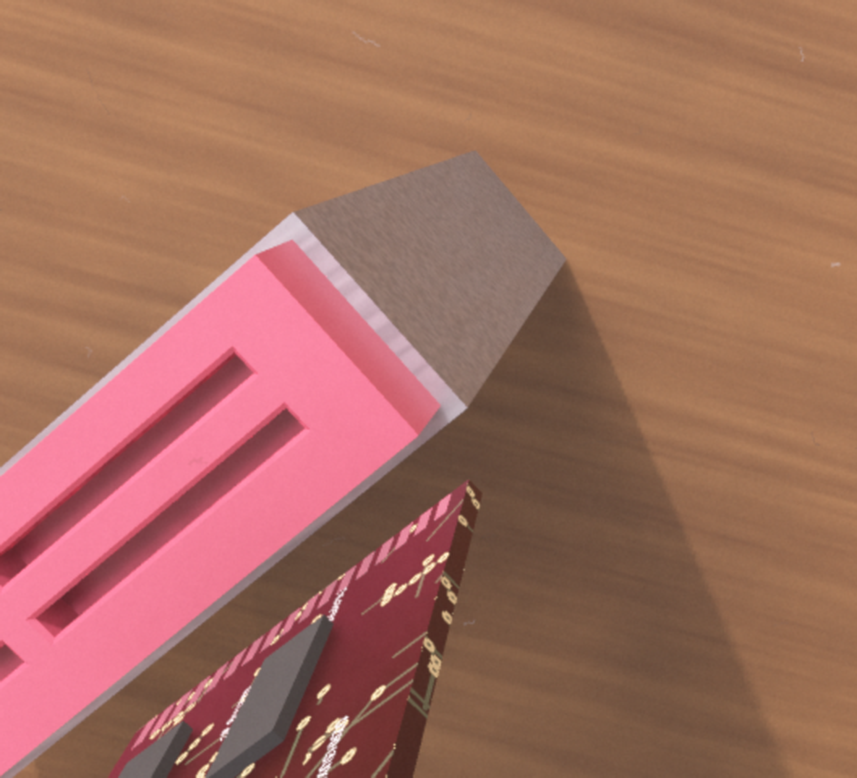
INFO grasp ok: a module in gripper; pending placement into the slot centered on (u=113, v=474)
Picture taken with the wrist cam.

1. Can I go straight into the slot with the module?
Not yet. Swing the module's rear end 3.6° to the left and 4.4° toward the top of the picture, pivoting on its leading end. Move the module 29 mm to the left and 2 mm toward the top of the picture. Then guide it straight in.
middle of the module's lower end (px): [305, 614]
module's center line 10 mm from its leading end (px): [273, 682]
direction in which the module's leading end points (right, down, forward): [-0.06, -0.32, 0.94]
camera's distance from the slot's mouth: 13.8 cm
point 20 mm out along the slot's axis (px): [7, 547]
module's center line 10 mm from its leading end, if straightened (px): [263, 673]
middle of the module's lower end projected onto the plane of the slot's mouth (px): [390, 495]
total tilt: 5.6°
